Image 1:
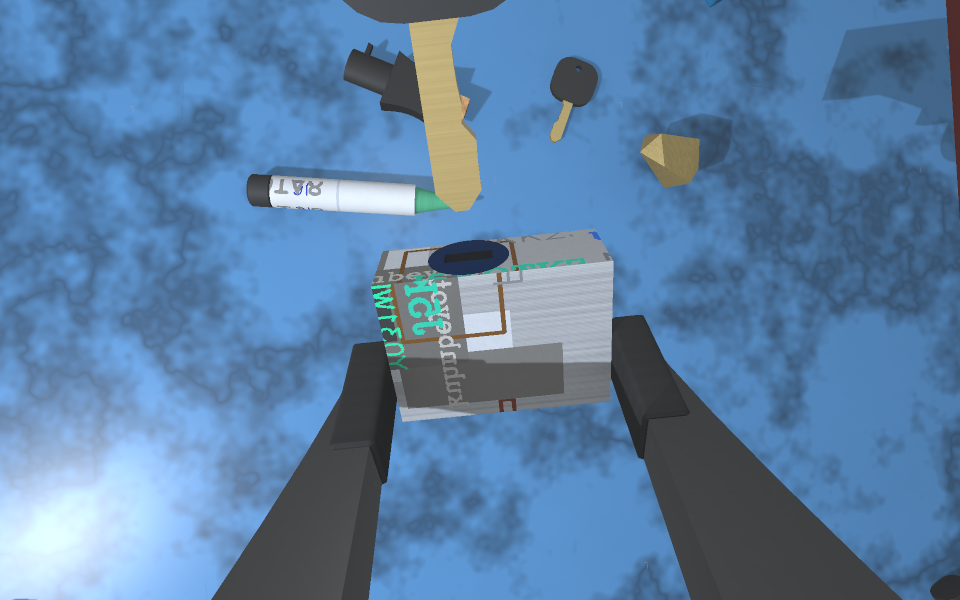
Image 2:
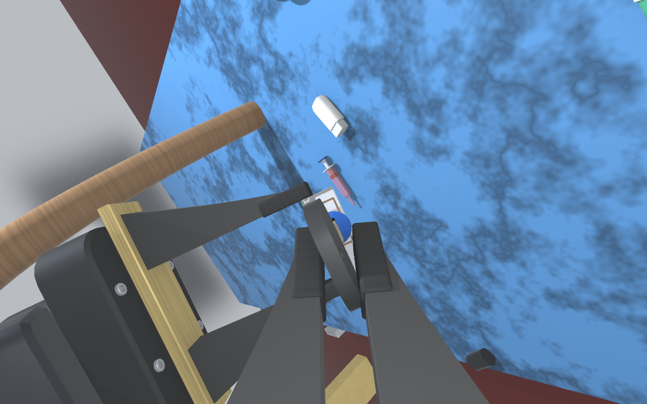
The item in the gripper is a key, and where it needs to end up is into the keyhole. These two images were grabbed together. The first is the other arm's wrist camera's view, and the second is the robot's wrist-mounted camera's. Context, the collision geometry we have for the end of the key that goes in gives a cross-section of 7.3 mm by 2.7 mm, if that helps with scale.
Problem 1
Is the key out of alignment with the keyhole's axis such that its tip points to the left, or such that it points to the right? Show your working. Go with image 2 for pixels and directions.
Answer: Tip at (335, 230)
50 mm back along its center line: (334, 260)
If it were straight, that would be at (351, 252)
The difference has a component of 16.7 px to the left
At about 4.54 px/mm, that's 16.7 / 4.54 = 3.7 mm
Its rear end leans asin(3.7 / 50) = 4° that way, so its tip points to the right
=> right

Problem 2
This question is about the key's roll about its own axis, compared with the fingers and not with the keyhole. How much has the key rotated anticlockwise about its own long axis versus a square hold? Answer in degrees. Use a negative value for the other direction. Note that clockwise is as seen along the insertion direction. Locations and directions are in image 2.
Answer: +20

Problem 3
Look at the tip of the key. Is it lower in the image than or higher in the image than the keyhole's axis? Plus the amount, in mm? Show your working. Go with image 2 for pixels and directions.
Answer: Tip at (335, 230), keyhole at (334, 228)
Gap along the axis ≈ 8.5 mm
Pushed straight in, it lands at (334, 228)
Its miss has a component of 0.1 px toward the top of the picture
Scale that way ≈ 2.6 px/mm
Offset = 0.1 / 2.6 = 0.0 mm
=> 0.0 mm

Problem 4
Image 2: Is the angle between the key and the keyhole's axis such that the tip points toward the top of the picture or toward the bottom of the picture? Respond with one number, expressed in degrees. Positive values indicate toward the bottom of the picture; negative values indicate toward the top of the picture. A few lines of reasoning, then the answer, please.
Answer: Tip at (335, 230)
50 mm back along its center line: (334, 260)
If it were straight, that would be at (351, 252)
The difference has a component of 7.9 px toward the bottom of the picture
At about 4.52 px/mm, that's 7.9 / 4.52 = 1.7 mm
Its rear end leans asin(1.7 / 50) = 2° that way, so its tip points toward the top of the picture
=> -2

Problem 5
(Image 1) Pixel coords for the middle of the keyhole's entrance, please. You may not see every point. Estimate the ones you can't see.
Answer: (468, 256)

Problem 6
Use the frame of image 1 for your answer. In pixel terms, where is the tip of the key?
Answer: (462, 207)

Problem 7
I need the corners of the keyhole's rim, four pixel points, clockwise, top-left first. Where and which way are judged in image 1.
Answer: (444, 254), (492, 249), (492, 258), (444, 263)

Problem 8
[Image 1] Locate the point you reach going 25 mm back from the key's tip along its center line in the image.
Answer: (439, 27)

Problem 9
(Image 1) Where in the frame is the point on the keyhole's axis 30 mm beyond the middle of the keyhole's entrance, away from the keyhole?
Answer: (443, 55)

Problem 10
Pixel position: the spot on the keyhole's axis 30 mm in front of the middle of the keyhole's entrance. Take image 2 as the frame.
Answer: (340, 237)

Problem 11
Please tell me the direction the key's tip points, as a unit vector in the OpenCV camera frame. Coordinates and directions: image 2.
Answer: [0.03, -0.07, 1.00]

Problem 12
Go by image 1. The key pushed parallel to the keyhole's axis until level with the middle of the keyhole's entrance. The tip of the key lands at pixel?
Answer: (468, 256)
